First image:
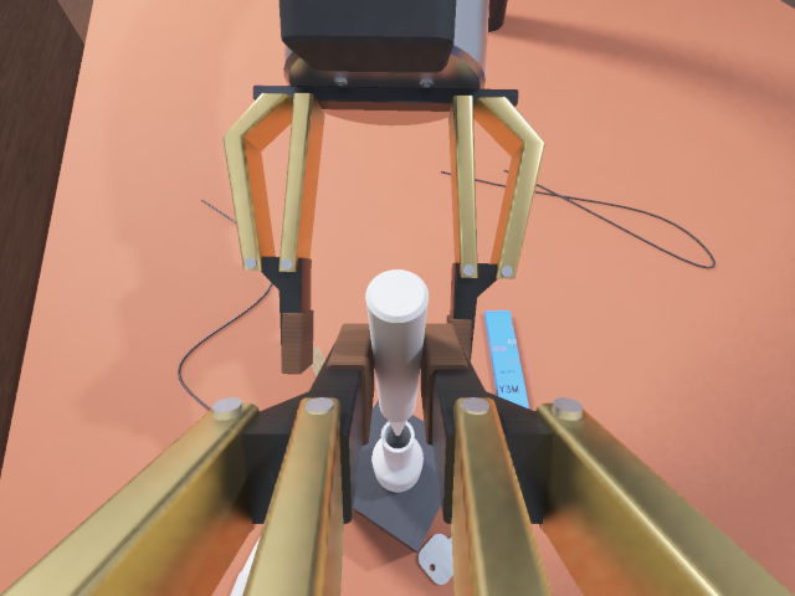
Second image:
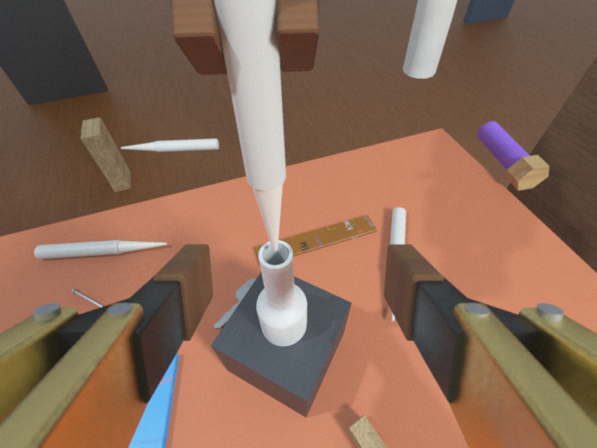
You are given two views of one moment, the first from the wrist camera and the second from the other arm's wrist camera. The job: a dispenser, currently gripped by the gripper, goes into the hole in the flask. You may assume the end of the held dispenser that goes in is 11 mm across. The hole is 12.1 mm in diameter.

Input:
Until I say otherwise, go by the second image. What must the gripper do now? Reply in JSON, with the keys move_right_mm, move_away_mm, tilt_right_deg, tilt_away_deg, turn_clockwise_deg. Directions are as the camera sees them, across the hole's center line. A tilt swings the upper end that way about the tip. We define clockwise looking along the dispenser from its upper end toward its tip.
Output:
{"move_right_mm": 0.0, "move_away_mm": 0.0, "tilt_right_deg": 0, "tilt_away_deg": 0, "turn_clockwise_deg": 0}
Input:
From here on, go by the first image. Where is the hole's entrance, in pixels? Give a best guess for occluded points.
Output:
(397, 435)
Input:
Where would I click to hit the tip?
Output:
(397, 433)
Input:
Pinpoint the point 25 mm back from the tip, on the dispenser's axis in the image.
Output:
(397, 417)
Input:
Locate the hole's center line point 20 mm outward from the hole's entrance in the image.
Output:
(397, 423)
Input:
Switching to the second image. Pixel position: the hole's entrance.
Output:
(275, 253)
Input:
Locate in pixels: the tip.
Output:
(275, 249)
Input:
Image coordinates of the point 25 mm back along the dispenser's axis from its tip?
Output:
(270, 211)
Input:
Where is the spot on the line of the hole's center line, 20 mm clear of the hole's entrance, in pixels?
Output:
(272, 225)
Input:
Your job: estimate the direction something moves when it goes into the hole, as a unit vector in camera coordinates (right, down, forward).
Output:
[0.01, 0.63, 0.78]
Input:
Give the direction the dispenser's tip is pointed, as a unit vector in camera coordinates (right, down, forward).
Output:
[0.01, 0.63, 0.78]
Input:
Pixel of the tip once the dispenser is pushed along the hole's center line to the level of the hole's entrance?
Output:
(275, 253)
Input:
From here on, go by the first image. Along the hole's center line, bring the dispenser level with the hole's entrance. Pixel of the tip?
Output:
(397, 435)
